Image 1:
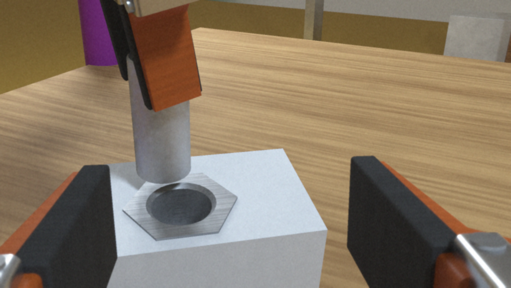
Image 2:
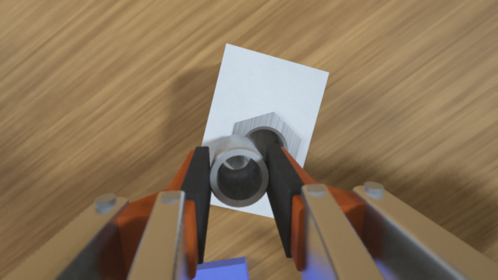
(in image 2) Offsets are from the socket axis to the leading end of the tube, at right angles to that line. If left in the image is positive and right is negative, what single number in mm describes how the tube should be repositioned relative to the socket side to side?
-17.3 mm

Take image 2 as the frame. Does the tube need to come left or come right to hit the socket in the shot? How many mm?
Right, 17.3 mm

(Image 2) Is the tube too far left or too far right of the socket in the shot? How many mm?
Left, 17.3 mm

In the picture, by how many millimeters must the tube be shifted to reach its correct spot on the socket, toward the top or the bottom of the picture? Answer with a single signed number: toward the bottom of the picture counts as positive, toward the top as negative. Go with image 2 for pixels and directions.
-1.2 mm

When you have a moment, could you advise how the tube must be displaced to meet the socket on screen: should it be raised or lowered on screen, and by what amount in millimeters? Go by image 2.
Raised, 1.2 mm

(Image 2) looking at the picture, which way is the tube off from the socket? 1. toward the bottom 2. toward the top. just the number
1
